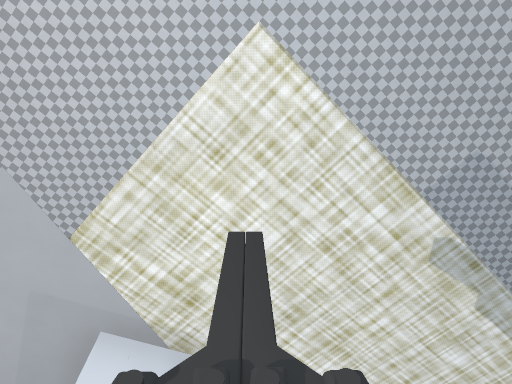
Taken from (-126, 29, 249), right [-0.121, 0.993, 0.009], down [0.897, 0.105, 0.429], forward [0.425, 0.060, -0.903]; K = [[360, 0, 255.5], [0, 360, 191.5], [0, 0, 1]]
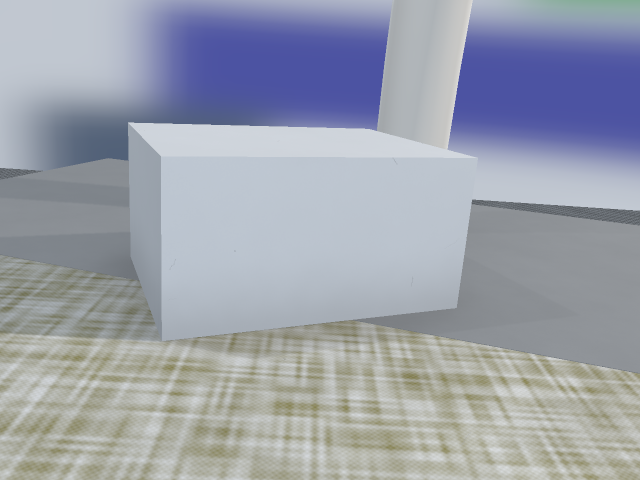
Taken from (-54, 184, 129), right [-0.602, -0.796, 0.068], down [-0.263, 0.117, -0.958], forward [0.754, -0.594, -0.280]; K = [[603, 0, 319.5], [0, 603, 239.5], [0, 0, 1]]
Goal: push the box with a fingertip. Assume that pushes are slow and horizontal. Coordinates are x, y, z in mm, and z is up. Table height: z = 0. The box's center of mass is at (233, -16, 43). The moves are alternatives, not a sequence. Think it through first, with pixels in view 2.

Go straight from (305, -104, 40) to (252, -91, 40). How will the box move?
Center of mass: (287, 212)
Path: (329, 184) to (360, 200)
Looking along the push, its line passes 68 mm left of the center of mass.
Pushing on the left turns it clockwise.
Answer: It slides, and turns clockwise by about 20° (seen from above).

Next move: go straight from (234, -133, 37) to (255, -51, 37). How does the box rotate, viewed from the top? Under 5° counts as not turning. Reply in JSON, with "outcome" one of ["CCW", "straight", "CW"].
Center of mass: (287, 212)
Path: (421, 206) to (311, 209)
Looking along the push, its line passes 30 mm right of the center of mass.
Pushing on the right turns it counterclockwise.
Answer: {"outcome": "CCW"}

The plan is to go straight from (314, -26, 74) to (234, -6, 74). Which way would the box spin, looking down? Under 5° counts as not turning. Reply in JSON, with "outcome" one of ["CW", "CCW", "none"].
Center of mass: (287, 212)
Path: (235, 141) to (273, 161)
Looking along the push, its line passes 10 mm right of the center of mass.
Pushing on the right turns it counterclockwise.
Answer: {"outcome": "CCW"}

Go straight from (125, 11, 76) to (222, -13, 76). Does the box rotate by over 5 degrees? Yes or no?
Center of mass: (287, 212)
Path: (382, 202) to (297, 161)
The line of the push goes through the center of mass.
That leaves almost no lever to turn it.
Answer: No
